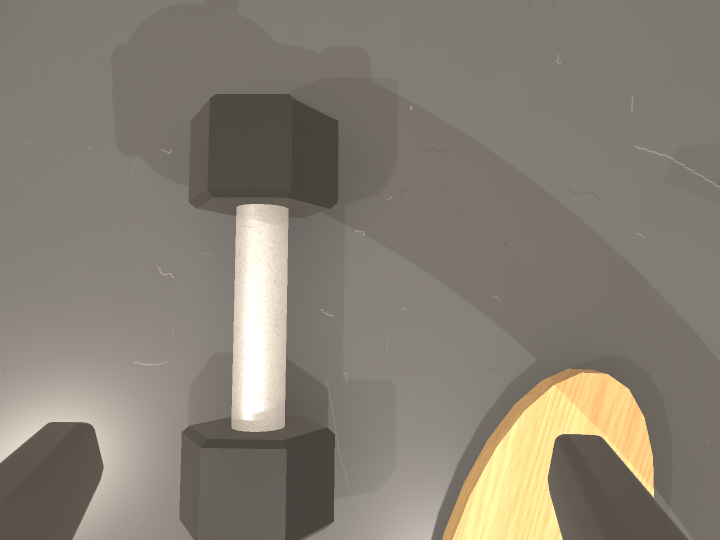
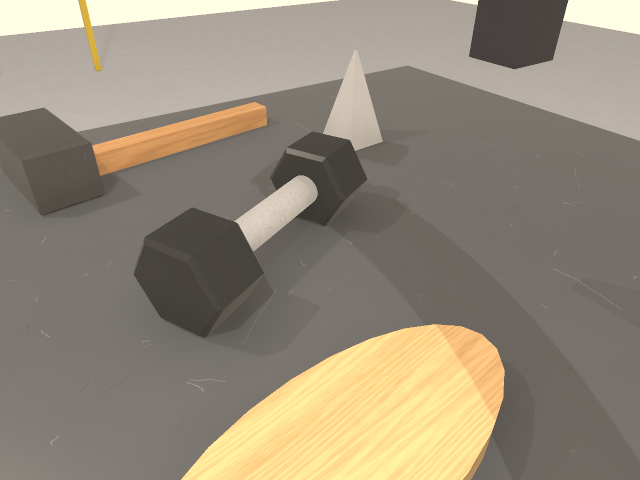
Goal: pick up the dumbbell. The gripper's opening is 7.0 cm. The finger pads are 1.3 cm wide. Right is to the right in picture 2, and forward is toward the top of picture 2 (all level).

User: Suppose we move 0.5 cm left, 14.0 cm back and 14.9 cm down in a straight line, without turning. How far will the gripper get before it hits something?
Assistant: All the way
